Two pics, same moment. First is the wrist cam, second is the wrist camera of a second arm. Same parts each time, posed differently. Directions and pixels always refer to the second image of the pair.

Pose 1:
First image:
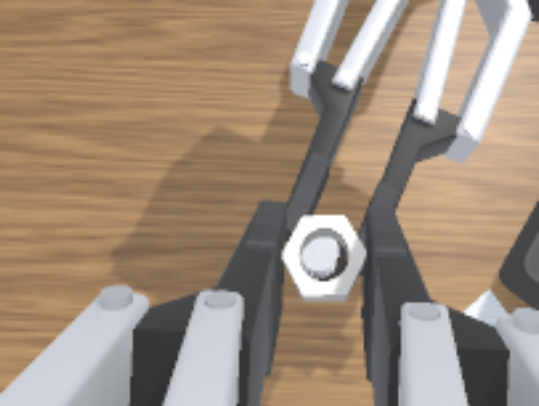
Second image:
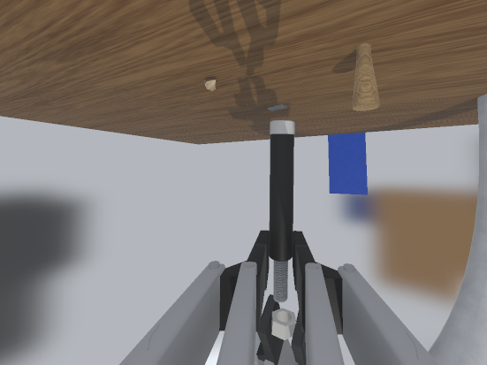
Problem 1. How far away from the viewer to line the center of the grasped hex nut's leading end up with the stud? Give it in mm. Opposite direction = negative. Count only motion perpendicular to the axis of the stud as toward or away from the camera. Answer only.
-3
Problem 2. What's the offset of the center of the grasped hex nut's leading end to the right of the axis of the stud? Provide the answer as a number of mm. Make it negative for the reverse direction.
2
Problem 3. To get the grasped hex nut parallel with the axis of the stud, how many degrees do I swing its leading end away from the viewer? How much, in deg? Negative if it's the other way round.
-6
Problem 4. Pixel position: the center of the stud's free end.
[280, 297]
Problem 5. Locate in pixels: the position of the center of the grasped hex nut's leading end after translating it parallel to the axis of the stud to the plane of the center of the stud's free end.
[284, 295]

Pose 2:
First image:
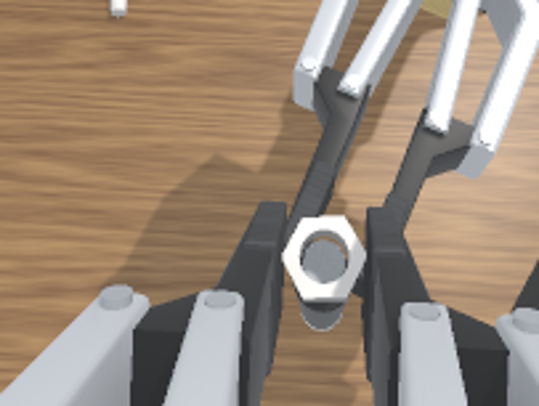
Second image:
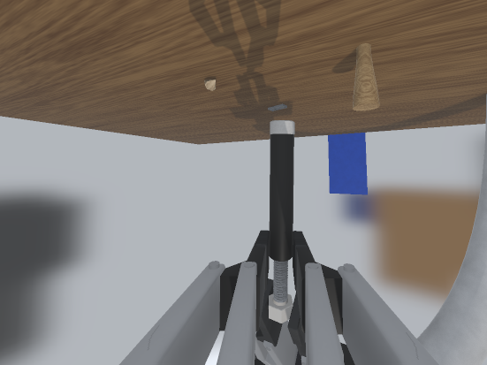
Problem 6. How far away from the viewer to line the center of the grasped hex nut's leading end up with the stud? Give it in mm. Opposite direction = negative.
0
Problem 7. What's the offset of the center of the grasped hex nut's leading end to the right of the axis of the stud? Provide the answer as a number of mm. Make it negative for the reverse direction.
0
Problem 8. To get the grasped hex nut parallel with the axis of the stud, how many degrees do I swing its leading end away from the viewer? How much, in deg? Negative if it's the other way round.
0
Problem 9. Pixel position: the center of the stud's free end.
[280, 297]
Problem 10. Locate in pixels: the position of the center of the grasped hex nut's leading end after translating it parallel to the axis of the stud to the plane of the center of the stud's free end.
[280, 297]

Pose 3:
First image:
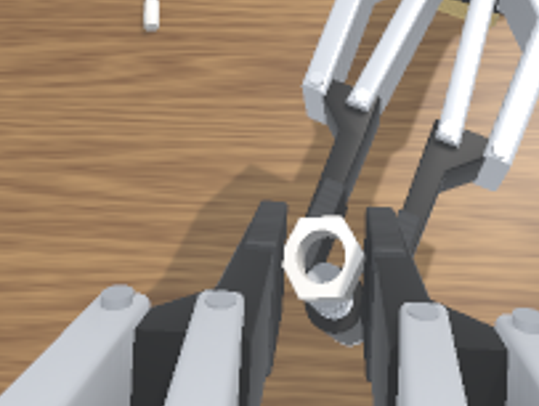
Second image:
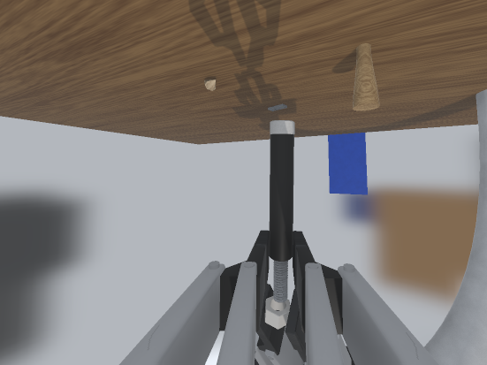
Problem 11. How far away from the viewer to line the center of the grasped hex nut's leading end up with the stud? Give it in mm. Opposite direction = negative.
5
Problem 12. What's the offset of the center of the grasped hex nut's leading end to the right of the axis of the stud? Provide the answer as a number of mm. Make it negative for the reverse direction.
-1
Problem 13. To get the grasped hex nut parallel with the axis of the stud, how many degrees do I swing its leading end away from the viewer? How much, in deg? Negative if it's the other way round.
2
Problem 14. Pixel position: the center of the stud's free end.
[280, 297]
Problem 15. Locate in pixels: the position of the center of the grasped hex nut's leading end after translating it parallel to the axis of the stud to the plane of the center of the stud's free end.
[278, 302]
